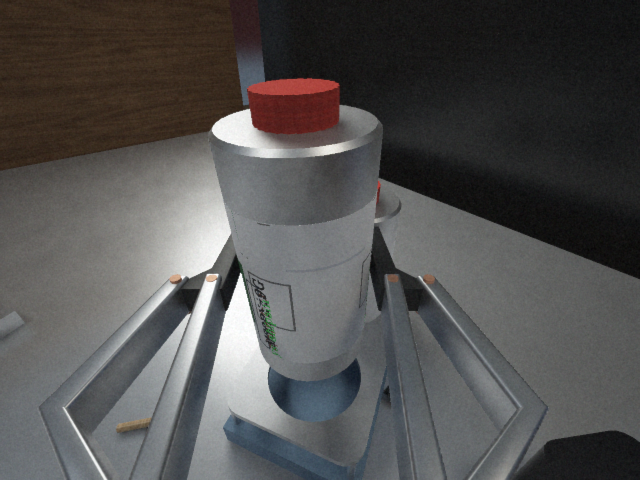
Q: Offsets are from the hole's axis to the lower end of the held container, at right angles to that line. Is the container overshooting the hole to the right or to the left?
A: left
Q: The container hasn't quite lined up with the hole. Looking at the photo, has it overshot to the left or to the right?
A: It has overshot to the left.
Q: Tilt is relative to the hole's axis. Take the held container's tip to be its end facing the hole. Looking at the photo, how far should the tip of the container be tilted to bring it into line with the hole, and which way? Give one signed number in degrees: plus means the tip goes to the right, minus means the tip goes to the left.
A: -2°
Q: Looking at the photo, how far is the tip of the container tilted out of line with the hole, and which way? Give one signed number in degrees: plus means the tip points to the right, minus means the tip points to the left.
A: 2°
